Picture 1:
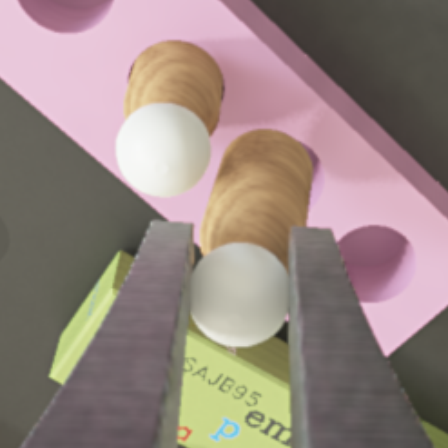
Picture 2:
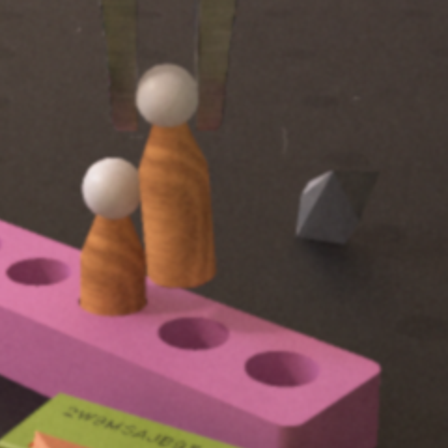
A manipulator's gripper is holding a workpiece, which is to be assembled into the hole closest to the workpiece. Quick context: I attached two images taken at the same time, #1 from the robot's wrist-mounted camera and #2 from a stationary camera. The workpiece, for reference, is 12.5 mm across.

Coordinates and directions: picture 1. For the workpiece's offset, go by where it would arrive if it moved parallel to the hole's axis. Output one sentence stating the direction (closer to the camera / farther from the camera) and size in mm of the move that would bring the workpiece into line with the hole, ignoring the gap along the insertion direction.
Move it 5 mm farther from the camera.
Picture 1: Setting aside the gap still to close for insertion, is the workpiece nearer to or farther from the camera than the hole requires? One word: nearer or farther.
nearer
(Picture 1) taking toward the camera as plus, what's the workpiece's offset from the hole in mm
+5 mm
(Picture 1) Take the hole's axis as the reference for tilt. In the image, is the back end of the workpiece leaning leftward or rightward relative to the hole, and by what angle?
Leftward, 5°
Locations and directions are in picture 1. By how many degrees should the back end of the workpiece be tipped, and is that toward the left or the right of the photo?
5°, toward the right.
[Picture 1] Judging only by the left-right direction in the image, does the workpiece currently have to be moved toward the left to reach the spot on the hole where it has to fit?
No
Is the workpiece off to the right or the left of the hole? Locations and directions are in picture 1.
It's off to the left.
